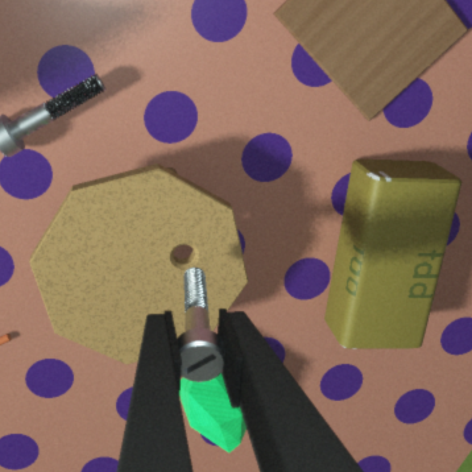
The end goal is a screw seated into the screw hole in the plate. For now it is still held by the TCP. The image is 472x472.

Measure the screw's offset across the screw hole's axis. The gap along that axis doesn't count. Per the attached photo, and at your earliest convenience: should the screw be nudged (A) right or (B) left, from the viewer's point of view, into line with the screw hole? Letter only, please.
B
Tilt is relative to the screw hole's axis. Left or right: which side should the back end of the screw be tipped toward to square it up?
Right
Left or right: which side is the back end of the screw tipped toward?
Left
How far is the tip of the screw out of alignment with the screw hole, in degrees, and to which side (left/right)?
7 degrees, right
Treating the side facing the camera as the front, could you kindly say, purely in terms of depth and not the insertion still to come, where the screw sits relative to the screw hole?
Behind it
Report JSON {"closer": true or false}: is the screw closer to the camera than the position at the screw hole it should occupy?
{"closer": false}
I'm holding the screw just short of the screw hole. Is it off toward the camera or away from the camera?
It's off away from the camera.
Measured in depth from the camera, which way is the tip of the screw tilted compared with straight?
Toward the camera
